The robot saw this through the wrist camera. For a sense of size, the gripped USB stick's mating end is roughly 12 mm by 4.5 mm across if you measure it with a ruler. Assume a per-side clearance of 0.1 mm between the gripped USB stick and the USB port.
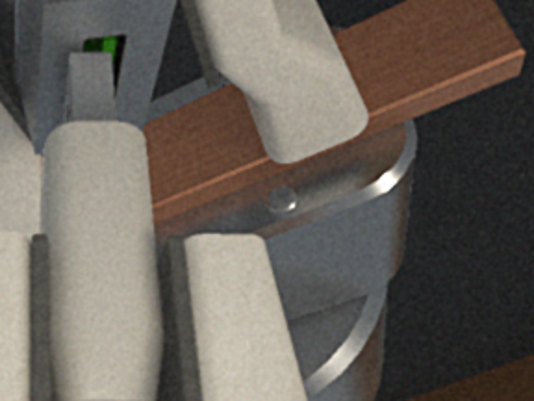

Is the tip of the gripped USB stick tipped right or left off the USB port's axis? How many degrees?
Right, 9°
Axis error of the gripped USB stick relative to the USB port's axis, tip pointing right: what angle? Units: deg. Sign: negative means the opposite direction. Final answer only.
+9
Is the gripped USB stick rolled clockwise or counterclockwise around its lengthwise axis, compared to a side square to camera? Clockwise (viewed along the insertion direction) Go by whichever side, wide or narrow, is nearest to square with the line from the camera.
Clockwise
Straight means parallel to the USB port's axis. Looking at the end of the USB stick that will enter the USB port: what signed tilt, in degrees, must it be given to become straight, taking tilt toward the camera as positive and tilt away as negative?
4°
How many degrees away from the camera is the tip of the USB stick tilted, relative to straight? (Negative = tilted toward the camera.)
4°
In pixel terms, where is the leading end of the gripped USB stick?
(84, 95)
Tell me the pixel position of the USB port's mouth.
(98, 82)
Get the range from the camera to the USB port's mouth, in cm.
8.5 cm
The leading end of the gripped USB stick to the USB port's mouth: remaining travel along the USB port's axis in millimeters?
0.9 mm
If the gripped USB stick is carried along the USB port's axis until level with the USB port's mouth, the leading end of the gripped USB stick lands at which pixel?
(82, 90)
